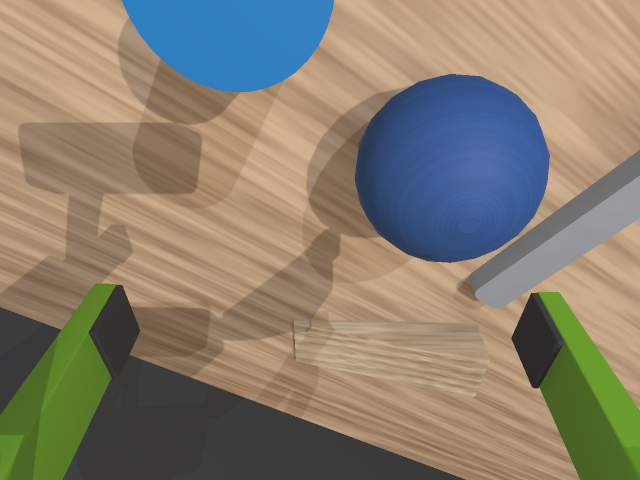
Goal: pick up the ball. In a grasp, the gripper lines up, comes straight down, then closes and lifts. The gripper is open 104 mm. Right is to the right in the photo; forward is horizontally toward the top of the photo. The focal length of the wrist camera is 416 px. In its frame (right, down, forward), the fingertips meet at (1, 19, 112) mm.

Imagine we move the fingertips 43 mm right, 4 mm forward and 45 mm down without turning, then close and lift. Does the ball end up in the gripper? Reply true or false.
false

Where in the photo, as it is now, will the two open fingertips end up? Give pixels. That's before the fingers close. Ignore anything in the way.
(299, 206) and (601, 211)

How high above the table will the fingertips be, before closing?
61 mm

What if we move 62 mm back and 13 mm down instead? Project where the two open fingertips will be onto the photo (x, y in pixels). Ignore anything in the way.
(189, 393) and (460, 399)

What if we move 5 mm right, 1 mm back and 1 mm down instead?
(152, 308) and (536, 315)

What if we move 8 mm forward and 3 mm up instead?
(119, 297) and (533, 305)
